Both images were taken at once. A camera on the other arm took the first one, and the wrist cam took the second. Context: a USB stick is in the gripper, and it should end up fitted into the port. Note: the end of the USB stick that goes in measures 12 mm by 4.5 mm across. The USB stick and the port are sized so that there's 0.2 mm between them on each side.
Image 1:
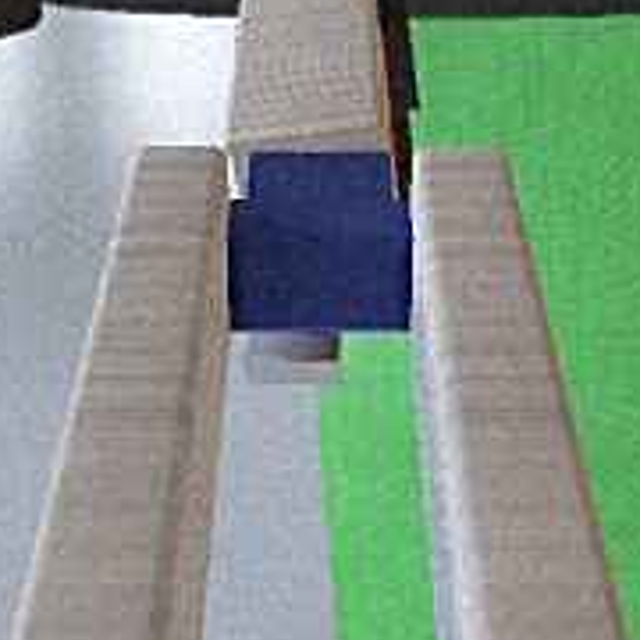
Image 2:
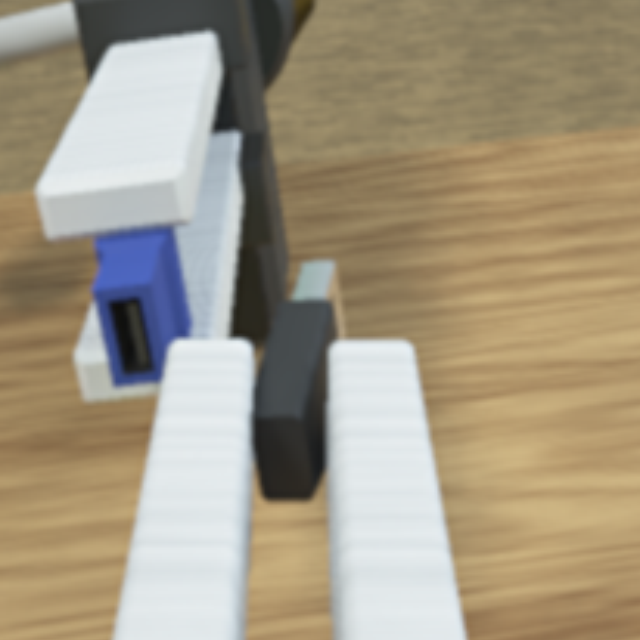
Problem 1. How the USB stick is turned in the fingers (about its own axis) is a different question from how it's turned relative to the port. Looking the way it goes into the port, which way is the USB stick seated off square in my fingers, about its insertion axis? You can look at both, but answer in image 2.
Counterclockwise

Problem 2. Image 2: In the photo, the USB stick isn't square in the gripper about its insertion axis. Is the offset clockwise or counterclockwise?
Counterclockwise

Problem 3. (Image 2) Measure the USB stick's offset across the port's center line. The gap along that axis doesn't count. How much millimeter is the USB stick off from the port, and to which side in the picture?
27 mm to the right

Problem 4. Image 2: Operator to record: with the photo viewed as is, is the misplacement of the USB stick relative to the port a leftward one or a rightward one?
Rightward

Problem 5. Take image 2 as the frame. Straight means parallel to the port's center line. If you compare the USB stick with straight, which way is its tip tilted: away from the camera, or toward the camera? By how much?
Toward the camera, 7 degrees

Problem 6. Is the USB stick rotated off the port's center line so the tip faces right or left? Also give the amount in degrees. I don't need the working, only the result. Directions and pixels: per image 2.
8 deg right

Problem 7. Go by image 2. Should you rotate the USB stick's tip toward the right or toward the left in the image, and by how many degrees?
Toward the left, 8°

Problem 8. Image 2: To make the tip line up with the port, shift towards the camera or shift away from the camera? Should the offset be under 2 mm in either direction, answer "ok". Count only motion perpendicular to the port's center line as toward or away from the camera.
Away

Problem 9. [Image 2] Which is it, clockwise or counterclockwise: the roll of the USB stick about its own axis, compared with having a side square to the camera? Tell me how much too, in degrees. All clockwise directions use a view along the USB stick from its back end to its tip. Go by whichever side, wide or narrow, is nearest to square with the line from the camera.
20 deg counterclockwise
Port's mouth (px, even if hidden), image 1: (320, 183)
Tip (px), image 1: (291, 372)
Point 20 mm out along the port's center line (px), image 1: (320, 110)
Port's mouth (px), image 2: (131, 336)
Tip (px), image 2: (324, 298)
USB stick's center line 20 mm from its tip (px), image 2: (303, 376)
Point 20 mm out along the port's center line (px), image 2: (114, 404)
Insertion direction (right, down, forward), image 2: [0.02, -0.41, 0.91]
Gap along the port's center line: 3 mm
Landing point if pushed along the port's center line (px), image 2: (324, 290)
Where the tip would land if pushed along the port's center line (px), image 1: (291, 386)

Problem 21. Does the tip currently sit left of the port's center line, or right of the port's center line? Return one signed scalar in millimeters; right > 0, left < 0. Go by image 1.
-3

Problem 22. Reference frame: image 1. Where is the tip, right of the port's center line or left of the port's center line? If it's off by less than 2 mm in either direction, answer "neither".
Left
